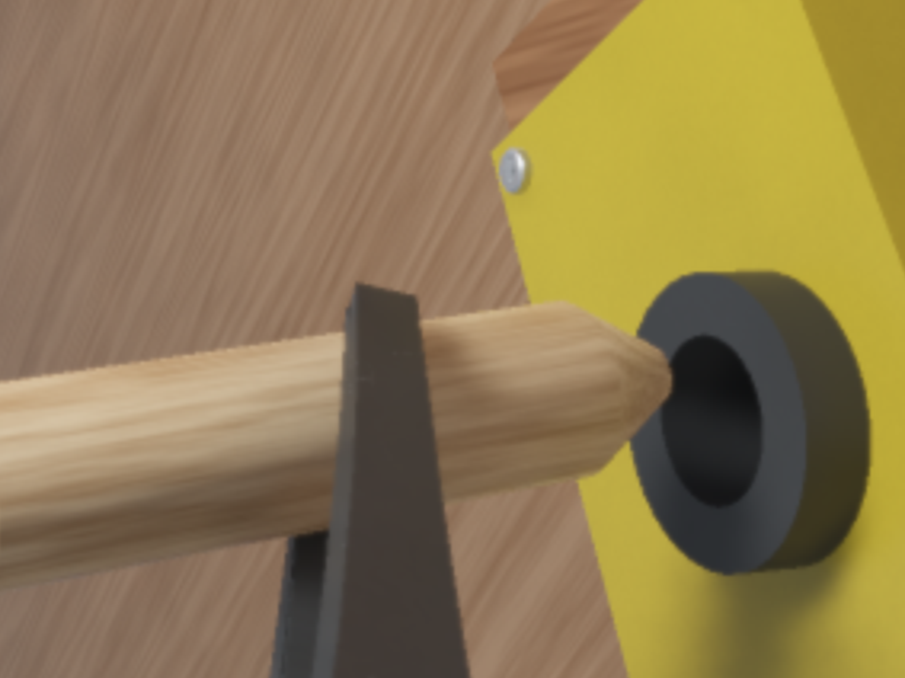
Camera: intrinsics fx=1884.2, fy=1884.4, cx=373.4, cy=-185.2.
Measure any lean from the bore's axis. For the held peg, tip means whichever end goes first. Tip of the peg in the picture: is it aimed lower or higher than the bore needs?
higher
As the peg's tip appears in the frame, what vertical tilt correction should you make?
Tip tilted down
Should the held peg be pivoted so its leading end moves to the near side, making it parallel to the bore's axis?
no
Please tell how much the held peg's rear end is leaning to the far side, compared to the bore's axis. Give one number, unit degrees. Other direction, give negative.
+2
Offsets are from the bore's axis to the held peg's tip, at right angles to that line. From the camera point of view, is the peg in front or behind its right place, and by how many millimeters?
In front, 4 mm
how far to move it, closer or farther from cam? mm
farther, 4 mm
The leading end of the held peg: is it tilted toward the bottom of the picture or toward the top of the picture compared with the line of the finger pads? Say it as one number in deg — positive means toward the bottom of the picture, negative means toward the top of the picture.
-6
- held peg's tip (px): (655,373)
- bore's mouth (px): (709,420)
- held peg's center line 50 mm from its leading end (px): (190,453)
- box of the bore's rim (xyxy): [660, 334, 762, 507]
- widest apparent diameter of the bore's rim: 173 px
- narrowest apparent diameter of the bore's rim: 100 px
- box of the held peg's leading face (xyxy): [640, 346, 671, 400]
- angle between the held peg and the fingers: 64°
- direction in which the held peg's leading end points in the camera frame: [0.89, -0.01, 0.45]
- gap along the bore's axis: 9 mm
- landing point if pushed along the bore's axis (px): (727,370)
